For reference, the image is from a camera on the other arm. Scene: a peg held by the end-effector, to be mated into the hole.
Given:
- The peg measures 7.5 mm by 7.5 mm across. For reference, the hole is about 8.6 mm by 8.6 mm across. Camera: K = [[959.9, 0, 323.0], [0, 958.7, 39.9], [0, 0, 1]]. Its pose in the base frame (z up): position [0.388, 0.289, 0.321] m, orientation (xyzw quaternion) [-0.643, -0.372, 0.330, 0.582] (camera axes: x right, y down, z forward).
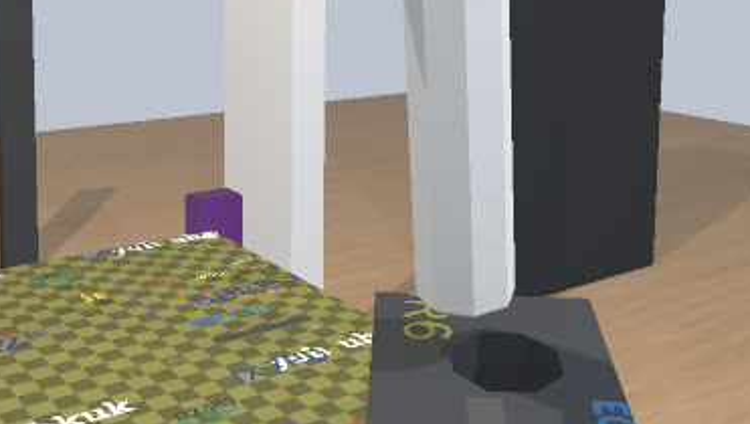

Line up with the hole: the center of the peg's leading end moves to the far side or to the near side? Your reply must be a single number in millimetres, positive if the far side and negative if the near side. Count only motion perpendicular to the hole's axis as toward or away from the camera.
-2.0
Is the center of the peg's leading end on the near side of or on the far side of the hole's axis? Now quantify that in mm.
far side, 2.0 mm
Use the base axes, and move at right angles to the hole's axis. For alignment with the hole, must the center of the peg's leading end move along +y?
yes
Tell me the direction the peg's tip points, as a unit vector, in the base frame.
[-0.07, 0.12, -0.99]
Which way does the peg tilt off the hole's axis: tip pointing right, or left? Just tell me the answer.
right
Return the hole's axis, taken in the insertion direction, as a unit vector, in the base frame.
[-0.10, 0.08, -0.99]
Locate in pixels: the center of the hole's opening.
[505, 360]
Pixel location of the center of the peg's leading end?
[465, 296]
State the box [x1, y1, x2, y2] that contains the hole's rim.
[451, 331, 562, 392]
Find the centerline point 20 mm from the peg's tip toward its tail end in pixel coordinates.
[458, 60]
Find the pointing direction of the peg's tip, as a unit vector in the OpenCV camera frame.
[0.06, 0.97, 0.23]
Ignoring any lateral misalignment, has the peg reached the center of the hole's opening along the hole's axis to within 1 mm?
no
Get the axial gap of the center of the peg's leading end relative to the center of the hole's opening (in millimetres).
4.4 mm
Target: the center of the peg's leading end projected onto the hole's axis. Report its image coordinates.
[507, 311]
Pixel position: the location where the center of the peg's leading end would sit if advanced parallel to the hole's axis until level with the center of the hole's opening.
[464, 343]
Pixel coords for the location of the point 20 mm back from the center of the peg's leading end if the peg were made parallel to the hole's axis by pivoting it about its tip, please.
[472, 60]
